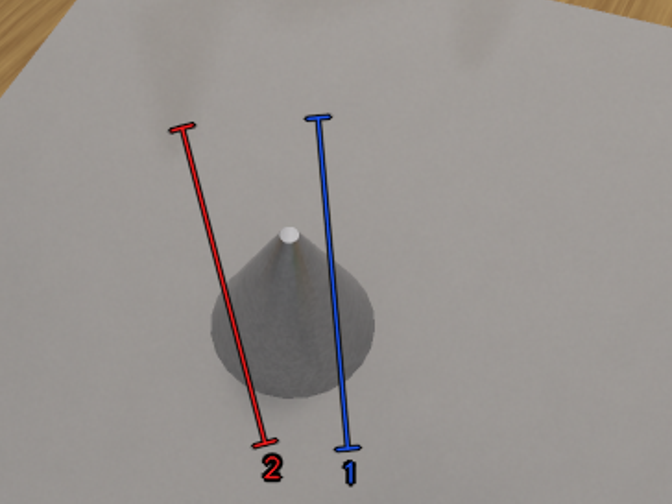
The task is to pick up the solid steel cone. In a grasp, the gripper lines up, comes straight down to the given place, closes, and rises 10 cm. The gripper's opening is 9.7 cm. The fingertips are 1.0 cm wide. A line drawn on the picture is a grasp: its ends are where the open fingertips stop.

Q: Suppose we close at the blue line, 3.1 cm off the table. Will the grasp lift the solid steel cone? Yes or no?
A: No
